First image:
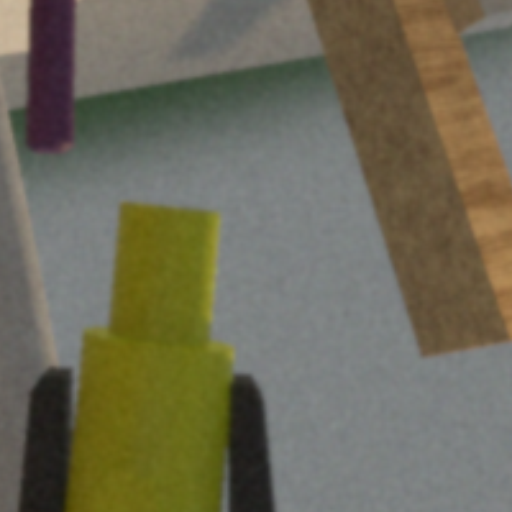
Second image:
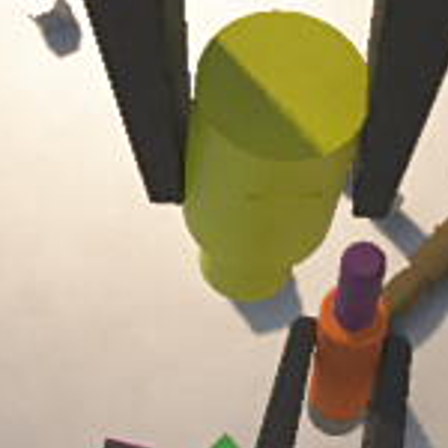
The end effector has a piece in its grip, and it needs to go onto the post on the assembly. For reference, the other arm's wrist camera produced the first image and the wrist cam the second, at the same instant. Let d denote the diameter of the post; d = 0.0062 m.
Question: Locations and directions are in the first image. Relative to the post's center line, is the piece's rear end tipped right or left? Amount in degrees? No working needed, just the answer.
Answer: Left, 5°
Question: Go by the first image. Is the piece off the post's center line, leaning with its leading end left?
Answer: No
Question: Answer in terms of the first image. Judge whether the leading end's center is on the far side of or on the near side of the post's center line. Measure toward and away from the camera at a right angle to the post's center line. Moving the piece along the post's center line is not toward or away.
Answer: Near side
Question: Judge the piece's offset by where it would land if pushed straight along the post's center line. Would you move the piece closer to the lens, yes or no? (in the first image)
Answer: No
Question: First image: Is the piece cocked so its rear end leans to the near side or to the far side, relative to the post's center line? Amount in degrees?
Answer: Far side, 5°
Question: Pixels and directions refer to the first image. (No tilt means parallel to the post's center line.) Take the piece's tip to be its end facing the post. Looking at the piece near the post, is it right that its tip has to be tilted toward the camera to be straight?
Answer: No
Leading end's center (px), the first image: (169, 206)
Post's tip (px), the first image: (49, 151)
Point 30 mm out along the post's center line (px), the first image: (43, 397)
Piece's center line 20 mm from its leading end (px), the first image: (155, 375)
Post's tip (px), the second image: (364, 260)
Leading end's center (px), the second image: (245, 259)
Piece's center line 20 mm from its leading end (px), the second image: (261, 186)
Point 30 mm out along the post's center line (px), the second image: (382, 166)
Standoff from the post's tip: 7 mm
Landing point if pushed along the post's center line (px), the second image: (246, 277)
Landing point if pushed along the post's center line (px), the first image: (169, 149)
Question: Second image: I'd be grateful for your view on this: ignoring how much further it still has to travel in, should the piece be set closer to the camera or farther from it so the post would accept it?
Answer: farther
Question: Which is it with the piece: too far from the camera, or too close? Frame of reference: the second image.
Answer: Too close to the camera, 4 mm.
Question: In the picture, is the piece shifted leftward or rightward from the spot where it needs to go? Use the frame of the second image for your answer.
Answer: It's shifted leftward.
